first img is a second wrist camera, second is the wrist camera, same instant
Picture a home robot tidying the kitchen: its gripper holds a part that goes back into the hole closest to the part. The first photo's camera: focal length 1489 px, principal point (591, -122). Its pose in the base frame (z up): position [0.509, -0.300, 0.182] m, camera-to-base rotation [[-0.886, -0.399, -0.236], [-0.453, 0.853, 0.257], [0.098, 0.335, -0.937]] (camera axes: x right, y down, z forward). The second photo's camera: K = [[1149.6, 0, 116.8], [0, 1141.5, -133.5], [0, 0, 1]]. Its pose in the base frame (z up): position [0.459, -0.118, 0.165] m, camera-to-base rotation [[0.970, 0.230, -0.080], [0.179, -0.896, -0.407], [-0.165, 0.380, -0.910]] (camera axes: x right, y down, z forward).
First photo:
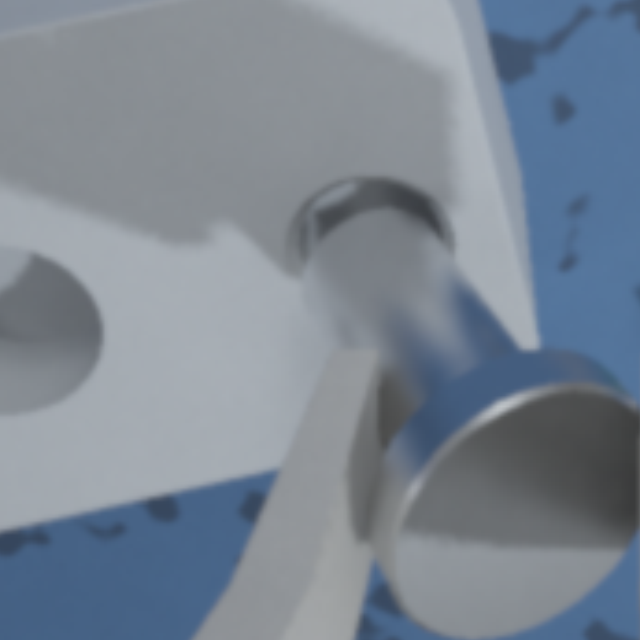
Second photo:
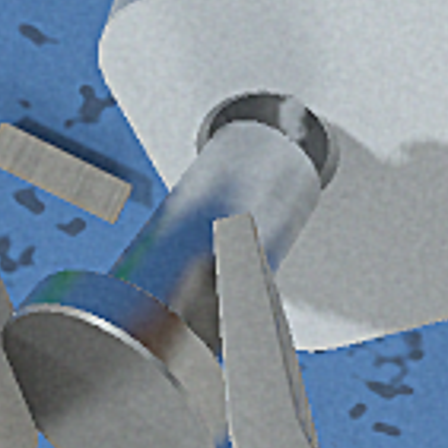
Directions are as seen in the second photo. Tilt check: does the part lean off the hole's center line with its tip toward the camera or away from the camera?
toward
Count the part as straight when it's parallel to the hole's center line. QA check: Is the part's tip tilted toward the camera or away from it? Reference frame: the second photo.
The tip is tilted 6° toward the camera.
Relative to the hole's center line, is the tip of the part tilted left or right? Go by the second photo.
right
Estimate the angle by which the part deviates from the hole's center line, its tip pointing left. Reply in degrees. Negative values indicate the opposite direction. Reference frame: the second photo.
-22
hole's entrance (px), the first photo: (370, 249)
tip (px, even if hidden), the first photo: (369, 269)
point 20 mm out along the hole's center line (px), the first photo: (362, 363)
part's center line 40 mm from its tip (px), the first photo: (528, 511)
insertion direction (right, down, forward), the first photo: [-0.10, -0.33, 0.94]
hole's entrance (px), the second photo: (267, 150)
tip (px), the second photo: (265, 168)
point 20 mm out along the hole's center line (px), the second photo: (259, 253)
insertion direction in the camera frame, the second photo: [0.17, -0.38, 0.91]
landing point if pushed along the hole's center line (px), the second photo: (267, 150)
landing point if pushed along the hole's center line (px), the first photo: (370, 249)
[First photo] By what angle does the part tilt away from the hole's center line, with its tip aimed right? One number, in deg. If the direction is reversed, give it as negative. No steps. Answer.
-22
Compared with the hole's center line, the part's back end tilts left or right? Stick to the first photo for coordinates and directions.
right
